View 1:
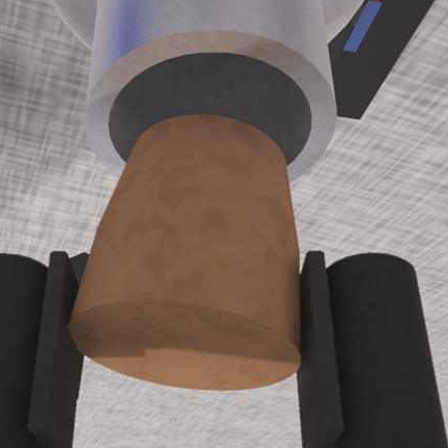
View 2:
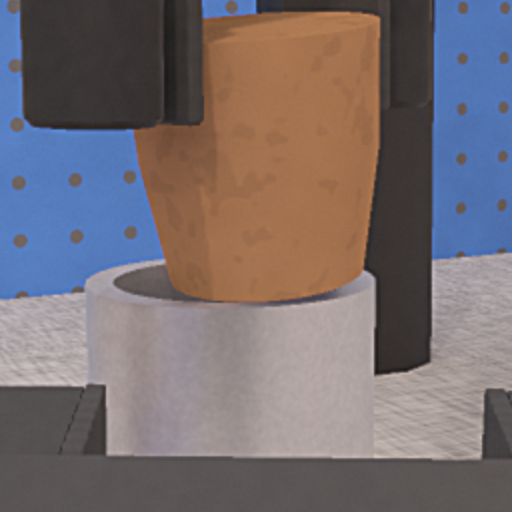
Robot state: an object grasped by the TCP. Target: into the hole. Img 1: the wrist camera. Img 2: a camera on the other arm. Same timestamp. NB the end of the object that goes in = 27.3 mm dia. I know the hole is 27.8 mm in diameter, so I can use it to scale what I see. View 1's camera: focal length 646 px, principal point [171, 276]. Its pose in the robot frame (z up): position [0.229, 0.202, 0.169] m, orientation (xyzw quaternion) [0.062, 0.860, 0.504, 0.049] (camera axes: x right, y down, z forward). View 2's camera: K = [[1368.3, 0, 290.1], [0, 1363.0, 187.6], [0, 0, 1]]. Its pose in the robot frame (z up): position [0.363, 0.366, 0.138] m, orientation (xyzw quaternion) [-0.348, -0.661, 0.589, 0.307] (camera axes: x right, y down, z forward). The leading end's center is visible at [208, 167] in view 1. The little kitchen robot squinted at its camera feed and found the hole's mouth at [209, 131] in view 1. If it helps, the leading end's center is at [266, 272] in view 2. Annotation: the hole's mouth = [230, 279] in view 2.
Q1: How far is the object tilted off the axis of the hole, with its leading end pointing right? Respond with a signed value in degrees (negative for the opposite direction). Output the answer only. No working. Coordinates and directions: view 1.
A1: 6.9
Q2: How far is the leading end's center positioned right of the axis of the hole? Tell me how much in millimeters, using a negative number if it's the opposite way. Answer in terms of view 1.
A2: -0.2
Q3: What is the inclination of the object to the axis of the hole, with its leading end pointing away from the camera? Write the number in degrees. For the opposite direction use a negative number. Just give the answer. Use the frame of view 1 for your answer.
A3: -1.3
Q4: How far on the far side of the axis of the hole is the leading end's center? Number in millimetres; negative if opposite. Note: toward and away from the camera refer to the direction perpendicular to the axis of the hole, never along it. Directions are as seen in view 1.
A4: 5.9
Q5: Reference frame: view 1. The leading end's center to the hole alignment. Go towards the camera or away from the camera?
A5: Towards
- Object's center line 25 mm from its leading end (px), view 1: [186, 325]
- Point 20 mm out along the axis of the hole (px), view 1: [210, 256]
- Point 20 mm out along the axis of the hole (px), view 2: [229, 111]
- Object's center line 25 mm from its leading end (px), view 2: [251, 58]
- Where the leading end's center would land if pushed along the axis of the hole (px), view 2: [267, 285]
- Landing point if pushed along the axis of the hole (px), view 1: [208, 159]
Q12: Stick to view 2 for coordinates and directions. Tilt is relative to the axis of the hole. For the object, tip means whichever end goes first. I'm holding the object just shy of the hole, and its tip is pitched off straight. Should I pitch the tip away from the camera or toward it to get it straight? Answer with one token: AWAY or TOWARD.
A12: TOWARD
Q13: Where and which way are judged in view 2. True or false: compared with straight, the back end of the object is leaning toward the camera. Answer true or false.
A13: true
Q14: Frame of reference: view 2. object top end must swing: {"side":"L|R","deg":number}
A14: {"side":"R","deg":3.6}
